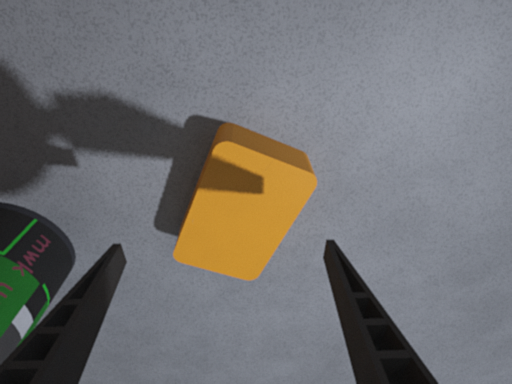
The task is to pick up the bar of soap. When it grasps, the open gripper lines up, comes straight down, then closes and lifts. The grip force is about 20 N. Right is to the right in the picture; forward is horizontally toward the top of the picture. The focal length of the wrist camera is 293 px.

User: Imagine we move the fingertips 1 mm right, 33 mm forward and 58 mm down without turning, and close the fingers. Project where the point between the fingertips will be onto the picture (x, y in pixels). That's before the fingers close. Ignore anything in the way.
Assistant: (229, 121)

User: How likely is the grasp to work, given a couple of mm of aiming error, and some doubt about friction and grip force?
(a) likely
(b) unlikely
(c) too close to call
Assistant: b
